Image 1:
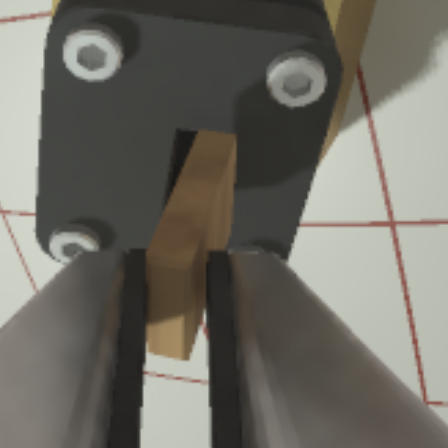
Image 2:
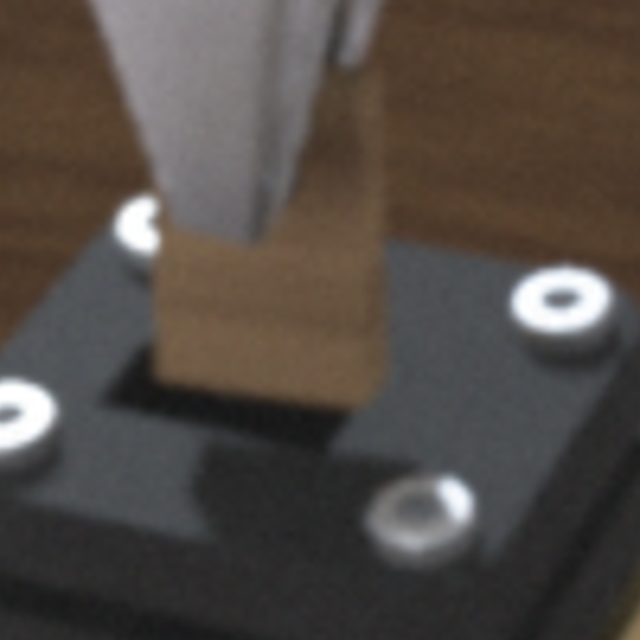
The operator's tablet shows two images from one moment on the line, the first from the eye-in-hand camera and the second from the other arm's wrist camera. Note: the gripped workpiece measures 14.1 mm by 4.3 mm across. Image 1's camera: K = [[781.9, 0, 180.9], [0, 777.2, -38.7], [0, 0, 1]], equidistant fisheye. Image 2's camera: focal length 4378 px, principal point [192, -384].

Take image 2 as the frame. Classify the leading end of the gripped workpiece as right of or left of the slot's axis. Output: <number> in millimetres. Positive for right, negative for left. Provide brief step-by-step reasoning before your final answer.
Tip at [271, 386], slot at [233, 396]
Gap along the axis ≈ 3.2 mm
Pushed straight in, it lands at [277, 426]
Its miss has a component of 39.9 px right
Scale that way ≈ 15.47 px/mm
Offset = 39.9 / 15.47 = 2.6 mm
Answer: +2.6
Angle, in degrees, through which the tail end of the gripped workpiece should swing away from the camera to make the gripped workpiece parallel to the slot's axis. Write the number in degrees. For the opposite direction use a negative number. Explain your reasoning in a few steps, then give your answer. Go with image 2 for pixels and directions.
If it were straight, the gripped workpiece would be seen about 53° from end-on
It's seen about 65° from end-on
Its tail end leans 65 - 53 = 12° away from the camera, so its tip points toward the camera
Answer: -12
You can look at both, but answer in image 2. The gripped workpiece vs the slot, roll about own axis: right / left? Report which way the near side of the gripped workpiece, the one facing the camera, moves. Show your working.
Across its tip, its midline runs from [176, 372] to [369, 399]
Matched to the slot, that would run from [181, 367] to [363, 405]
So it's rolled about 7° right
Answer: Right
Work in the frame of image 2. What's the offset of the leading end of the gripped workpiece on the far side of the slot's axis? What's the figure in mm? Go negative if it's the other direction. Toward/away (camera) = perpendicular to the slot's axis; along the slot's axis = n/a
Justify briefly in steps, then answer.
Image 2: tip at [271, 386], slot at [233, 396]
Image 1: tip at [216, 179], slot at [195, 186]
Let g be the gap along the axis, d the offset away from image 2's camera, and s the offset to the right in image 2
s ≈ 2.6 mm
In image 2 it looks 0.3 mm out along the axis: 0.8 g + 0.6 d = 0.3
In image 1 it looks 2.4 mm across the axis (right is positive): -0.92 d - 0.4 s = 2.4
Solving: g = 3.2 mm, d = -3.7 mm
Answer: -3.7
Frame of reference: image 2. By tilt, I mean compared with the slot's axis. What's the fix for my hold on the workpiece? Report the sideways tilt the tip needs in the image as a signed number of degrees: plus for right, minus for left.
6°
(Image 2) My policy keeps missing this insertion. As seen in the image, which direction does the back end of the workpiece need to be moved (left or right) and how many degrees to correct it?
Left, 6 degrees
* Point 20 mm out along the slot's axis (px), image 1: [193, 309]
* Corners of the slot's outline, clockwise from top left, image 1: [179, 131], [232, 138], [210, 236], [162, 230]
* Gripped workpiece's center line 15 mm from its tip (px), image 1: [184, 266]
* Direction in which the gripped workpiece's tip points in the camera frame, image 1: [0.25, -0.36, 0.90]
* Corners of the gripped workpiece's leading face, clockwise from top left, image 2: [185, 362], [376, 389], [360, 410], [167, 383]
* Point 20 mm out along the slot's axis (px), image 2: [195, 141]
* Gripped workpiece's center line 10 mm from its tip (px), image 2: [268, 241]
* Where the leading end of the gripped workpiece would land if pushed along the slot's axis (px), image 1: [216, 162]
